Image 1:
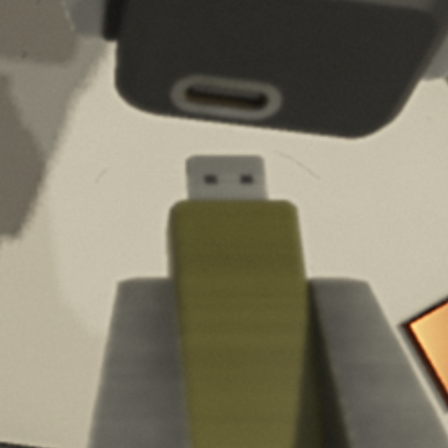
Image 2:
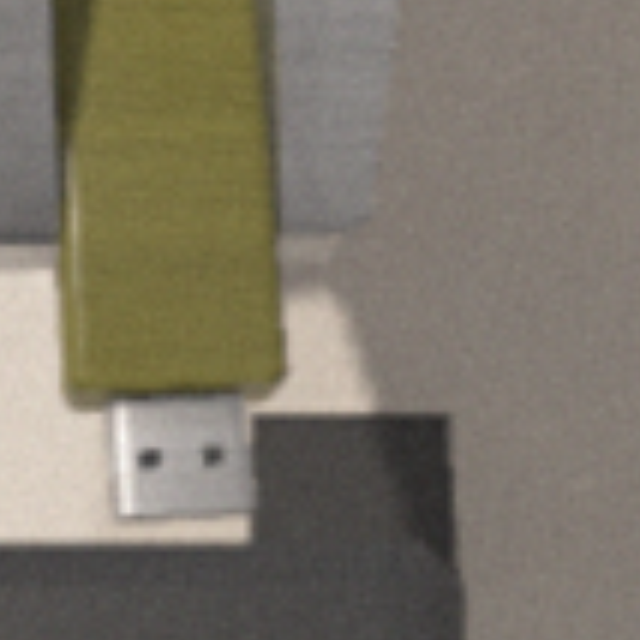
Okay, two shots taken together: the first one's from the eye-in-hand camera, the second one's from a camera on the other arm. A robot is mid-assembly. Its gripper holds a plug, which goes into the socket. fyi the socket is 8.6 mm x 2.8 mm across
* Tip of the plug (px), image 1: [224, 159]
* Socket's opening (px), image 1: [226, 97]
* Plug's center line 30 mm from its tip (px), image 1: [249, 437]
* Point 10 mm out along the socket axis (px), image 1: [229, 176]
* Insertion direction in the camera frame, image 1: [0.06, -0.83, 0.55]
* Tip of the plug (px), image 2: [183, 518]
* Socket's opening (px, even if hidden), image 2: [215, 547]
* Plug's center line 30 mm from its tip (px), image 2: [147, 23]
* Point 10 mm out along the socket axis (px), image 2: [214, 359]
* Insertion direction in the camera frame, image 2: [0.00, 0.99, -0.15]
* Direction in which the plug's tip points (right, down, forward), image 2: [0.07, 0.97, -0.22]
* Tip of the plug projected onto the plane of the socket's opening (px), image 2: [183, 550]
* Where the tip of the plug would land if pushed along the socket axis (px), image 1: [224, 146]
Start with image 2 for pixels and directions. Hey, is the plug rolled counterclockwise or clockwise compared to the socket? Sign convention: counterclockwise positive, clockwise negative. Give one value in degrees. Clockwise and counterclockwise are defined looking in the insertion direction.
+6
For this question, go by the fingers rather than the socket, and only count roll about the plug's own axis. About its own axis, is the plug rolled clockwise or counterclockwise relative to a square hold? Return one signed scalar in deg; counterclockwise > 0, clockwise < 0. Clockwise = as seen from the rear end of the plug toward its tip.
0
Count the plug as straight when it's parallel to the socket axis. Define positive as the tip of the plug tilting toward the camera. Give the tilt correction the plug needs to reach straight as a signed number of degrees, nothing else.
-4
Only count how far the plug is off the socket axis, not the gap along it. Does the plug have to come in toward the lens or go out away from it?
in
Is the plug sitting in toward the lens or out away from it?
out
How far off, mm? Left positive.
1.8 mm
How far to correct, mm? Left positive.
-1.8 mm
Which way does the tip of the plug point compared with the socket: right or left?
Right
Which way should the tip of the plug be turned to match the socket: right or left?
Left
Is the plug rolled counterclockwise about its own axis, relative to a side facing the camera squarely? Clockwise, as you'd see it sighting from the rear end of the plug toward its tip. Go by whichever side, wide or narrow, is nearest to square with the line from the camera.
Yes
